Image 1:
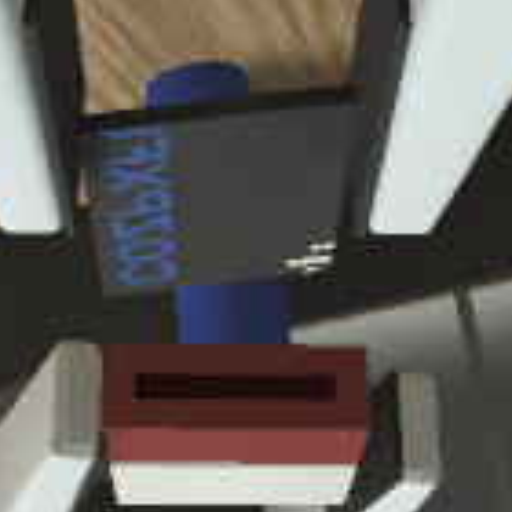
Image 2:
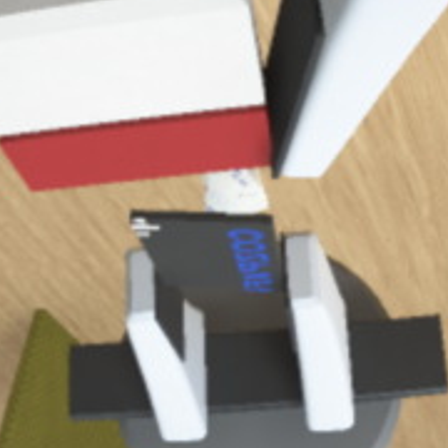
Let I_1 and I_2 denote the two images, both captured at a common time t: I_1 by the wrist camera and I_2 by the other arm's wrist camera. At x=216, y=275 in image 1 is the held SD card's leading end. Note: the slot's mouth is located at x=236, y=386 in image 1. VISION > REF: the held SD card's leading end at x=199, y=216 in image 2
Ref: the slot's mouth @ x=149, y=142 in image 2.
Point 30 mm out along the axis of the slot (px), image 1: x=243, y=281
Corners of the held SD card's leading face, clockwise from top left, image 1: x=102, y=280, x=325, y=252, x=329, y=270, x=104, y=298
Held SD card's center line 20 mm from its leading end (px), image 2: x=216, y=261
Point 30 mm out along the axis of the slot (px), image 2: x=184, y=231
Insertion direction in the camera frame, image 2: [-0.23, -0.41, -0.89]
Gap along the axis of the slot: 28 mm
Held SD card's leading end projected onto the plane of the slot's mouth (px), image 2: x=169, y=130
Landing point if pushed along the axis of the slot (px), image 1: x=213, y=374
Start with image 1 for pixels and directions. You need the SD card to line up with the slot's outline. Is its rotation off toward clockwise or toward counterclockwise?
It's off toward counterclockwise.
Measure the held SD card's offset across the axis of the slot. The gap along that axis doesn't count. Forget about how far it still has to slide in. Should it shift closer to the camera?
Yes
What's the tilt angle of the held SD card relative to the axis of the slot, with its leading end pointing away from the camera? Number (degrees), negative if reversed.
0
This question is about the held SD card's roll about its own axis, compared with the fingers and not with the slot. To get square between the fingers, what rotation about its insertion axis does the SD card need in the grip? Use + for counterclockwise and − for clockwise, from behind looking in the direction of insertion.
-8°
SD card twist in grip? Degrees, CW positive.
-8°
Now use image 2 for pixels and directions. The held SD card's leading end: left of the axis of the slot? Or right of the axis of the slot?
Right
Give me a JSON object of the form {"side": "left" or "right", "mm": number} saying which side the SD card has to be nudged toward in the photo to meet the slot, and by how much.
{"side": "left", "mm": 3}
